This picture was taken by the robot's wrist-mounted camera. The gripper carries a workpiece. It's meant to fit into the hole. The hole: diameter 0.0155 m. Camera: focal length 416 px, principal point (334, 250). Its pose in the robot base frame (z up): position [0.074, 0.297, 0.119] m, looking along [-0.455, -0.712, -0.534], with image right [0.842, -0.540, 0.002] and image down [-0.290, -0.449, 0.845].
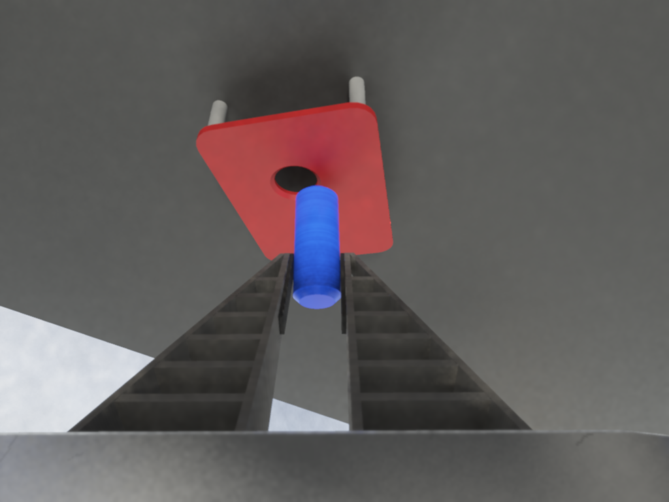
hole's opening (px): (295, 183)
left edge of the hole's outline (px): (274, 182)
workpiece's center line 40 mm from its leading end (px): (317, 299)
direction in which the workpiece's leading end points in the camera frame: [-0.02, -0.86, 0.50]
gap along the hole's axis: 4.5 mm
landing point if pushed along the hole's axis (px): (317, 185)
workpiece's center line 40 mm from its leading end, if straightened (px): (314, 297)
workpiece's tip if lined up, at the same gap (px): (295, 193)
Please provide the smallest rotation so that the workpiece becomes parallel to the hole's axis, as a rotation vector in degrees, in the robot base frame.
[-2, 0, 0]
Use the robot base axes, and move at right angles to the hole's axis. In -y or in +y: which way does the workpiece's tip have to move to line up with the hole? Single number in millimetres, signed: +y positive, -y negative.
4.9
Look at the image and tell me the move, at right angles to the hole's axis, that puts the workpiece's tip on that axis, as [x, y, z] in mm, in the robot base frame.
[-5.9, 4.9, 0.0]
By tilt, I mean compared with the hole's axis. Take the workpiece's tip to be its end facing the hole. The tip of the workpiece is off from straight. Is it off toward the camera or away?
toward
